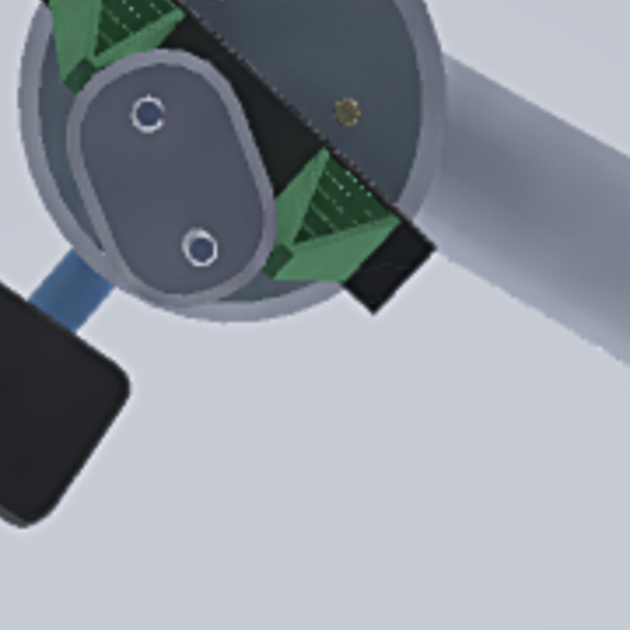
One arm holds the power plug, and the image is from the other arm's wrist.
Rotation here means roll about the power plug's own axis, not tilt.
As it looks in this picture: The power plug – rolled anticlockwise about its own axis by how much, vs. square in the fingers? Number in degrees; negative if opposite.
-25.8
